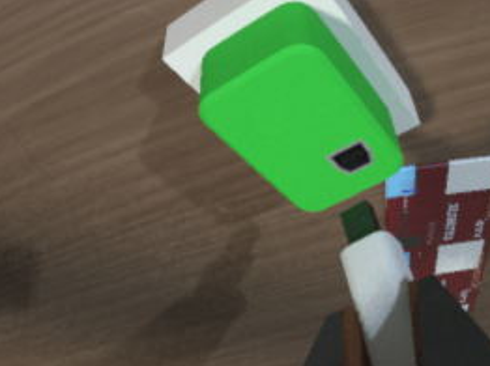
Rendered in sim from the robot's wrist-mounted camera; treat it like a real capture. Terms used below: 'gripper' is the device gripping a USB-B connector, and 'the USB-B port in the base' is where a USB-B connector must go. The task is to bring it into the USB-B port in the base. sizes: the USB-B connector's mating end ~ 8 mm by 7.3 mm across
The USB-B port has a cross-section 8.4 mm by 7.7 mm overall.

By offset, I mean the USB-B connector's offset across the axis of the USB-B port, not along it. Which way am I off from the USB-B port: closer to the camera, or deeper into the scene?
Deeper into the scene.
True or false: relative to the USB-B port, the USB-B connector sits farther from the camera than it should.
True
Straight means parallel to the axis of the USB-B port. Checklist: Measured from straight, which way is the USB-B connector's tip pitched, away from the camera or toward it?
The tip is pitched 2.8° toward the camera.
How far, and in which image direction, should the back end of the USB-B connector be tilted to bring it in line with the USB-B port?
5.2° to the left
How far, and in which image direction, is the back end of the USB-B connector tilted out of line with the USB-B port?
5.2° to the right
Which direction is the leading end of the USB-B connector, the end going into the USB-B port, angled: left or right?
left
